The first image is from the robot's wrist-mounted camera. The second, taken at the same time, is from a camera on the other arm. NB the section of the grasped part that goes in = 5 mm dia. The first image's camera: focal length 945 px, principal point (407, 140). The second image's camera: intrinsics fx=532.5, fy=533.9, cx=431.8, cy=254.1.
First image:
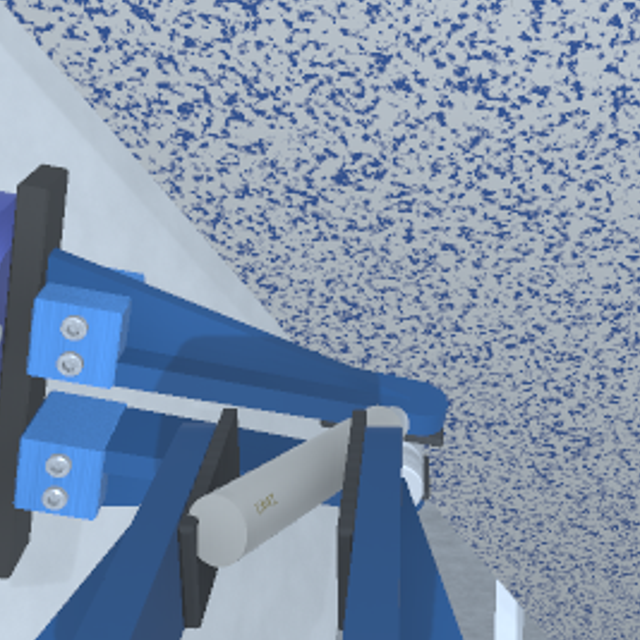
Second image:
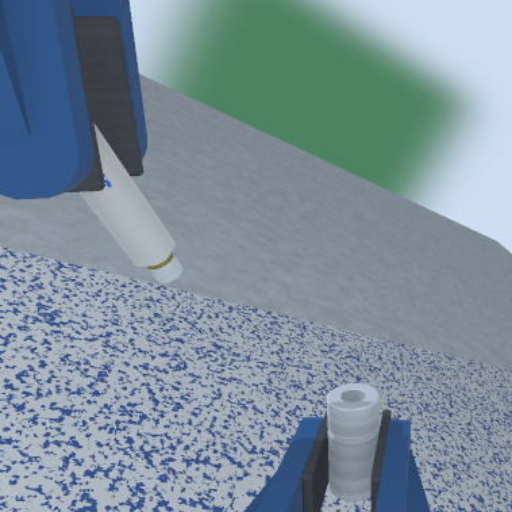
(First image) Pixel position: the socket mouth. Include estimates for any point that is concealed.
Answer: (394, 490)
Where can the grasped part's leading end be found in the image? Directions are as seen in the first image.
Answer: (394, 422)
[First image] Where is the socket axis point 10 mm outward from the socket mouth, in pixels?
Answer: (393, 524)
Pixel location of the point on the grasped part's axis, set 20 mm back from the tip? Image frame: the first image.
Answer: (337, 457)
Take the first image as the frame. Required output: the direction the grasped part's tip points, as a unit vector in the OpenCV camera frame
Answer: [0.38, 0.04, 0.92]
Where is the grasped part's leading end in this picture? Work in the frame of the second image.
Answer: (170, 274)
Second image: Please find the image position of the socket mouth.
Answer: (353, 395)
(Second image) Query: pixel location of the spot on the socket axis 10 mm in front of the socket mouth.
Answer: (352, 352)
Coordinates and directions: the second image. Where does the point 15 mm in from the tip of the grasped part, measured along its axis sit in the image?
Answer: (125, 212)
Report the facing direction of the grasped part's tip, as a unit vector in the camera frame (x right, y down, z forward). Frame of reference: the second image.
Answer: [0.20, 0.74, 0.64]
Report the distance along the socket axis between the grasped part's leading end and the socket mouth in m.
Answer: 0.028 m
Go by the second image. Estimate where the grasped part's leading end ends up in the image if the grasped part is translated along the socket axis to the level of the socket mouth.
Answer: (184, 406)
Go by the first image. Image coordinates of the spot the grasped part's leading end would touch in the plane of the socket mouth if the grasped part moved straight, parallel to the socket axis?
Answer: (398, 334)
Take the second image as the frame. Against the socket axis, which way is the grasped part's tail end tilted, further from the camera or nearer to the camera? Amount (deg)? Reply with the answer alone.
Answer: nearer, 20.7°
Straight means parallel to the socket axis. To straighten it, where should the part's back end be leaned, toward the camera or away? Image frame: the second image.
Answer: It should be leaned away from the camera.
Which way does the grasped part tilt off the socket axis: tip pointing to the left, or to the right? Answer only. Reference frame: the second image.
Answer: right
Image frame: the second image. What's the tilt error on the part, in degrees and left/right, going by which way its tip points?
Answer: 20.2° right
